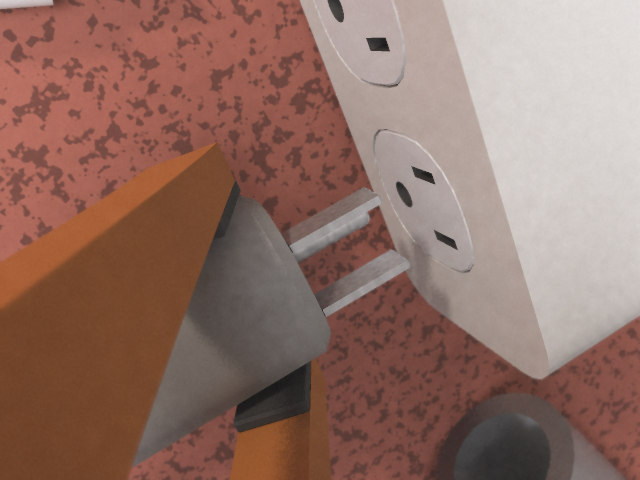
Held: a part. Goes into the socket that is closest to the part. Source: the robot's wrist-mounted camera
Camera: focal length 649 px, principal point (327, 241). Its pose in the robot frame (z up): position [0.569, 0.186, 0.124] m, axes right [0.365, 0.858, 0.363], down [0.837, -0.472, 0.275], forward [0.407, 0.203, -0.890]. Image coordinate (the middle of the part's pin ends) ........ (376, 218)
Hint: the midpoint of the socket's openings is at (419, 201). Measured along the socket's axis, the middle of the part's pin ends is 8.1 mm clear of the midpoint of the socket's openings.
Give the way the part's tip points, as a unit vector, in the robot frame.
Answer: [-0.03, 1.00, 0.04]
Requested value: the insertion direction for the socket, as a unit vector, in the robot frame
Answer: [0.00, 1.00, 0.00]
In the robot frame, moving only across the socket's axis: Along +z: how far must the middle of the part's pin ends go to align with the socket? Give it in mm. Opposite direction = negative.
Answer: +1
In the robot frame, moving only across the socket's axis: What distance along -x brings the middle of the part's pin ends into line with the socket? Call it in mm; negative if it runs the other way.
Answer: -1
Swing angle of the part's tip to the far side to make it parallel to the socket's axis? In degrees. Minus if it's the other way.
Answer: +3
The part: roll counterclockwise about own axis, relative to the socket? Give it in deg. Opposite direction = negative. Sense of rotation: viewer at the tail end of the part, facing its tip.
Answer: +1
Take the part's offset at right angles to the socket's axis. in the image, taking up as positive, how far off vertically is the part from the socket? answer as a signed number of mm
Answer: +1 mm
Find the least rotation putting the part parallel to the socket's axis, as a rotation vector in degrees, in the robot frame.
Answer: [-2, 0, -2]
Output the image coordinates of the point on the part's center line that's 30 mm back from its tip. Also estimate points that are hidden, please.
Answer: (225, 305)
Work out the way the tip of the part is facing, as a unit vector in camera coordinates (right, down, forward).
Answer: [0.86, -0.49, 0.15]
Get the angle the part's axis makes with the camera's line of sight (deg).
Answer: 77°
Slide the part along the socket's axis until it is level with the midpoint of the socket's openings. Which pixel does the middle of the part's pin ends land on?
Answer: (415, 197)
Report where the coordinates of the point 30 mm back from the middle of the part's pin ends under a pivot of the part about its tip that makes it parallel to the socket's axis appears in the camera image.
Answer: (223, 303)
